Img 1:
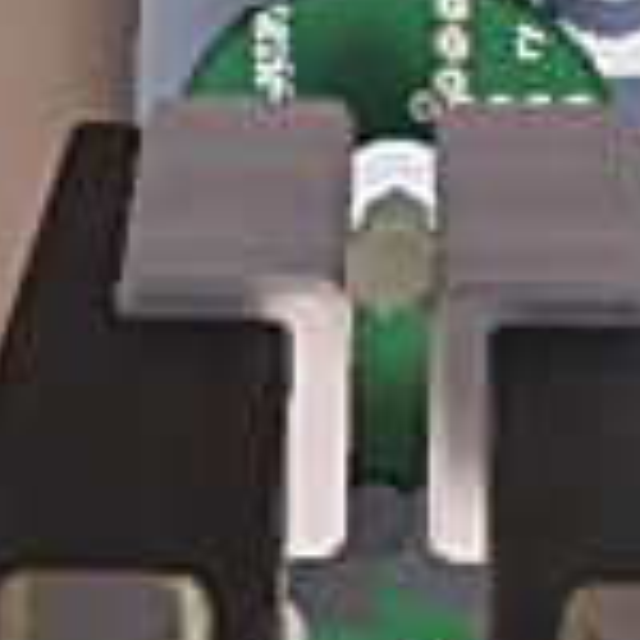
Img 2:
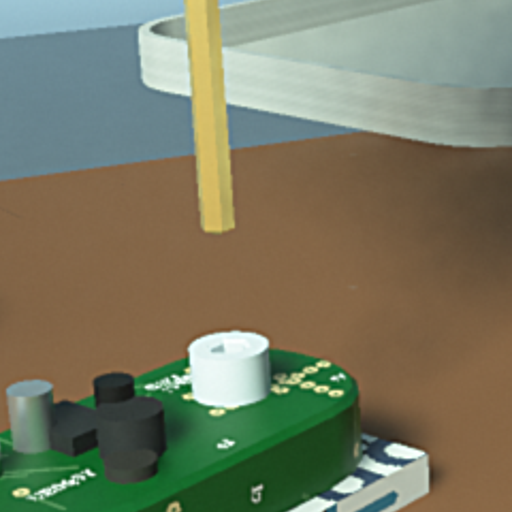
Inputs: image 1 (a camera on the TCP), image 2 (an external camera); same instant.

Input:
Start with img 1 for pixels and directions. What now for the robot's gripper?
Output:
It's lined up and straight, so slide it straight in.
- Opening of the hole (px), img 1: (396, 222)
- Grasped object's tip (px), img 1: (392, 230)
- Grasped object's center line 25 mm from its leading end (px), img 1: (391, 242)
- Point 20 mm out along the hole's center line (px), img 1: (395, 232)
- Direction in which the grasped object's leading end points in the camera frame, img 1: [0.01, 0.07, 1.00]
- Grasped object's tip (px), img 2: (218, 229)
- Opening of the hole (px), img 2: (228, 345)
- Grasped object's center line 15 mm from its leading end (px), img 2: (208, 94)
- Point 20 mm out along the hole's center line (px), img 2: (215, 172)
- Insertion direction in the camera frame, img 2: [0.02, 0.93, 0.36]
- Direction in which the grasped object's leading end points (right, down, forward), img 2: [0.01, 0.93, 0.36]
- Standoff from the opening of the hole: 13.6 mm
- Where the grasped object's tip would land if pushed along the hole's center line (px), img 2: (227, 345)
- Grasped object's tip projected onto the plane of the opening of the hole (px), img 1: (393, 224)
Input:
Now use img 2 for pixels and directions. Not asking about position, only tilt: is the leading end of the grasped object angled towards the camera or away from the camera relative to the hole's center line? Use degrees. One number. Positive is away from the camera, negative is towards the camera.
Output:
0
